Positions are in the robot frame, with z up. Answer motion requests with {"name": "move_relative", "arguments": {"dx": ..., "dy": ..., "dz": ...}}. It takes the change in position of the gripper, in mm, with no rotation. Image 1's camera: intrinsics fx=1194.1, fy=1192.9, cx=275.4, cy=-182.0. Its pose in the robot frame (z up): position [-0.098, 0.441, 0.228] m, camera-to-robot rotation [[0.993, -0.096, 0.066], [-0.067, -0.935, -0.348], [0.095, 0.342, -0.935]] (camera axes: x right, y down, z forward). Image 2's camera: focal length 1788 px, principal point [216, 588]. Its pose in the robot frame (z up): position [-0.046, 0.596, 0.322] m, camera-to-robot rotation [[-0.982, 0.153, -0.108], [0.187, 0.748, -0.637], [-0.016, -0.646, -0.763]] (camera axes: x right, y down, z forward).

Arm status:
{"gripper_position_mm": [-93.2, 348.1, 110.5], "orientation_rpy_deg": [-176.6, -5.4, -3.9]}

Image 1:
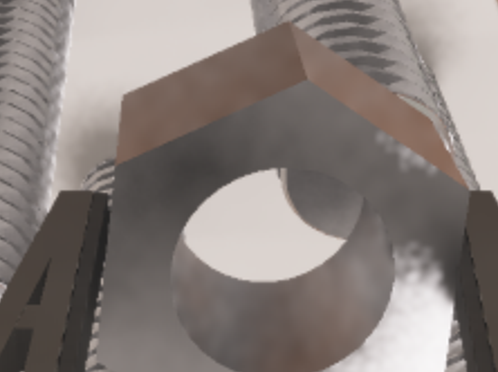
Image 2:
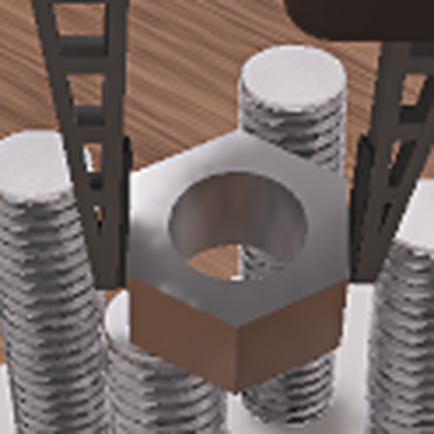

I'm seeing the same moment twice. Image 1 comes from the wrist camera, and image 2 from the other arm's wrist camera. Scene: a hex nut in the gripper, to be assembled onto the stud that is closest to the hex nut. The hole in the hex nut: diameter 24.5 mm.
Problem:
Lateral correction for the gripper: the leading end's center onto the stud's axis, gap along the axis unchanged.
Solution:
{"name": "move_relative", "arguments": {"dx": 13.4, "dy": -2.4, "dz": 0.0}}
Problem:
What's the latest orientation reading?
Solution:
[-176.6, -5.4, -3.9]
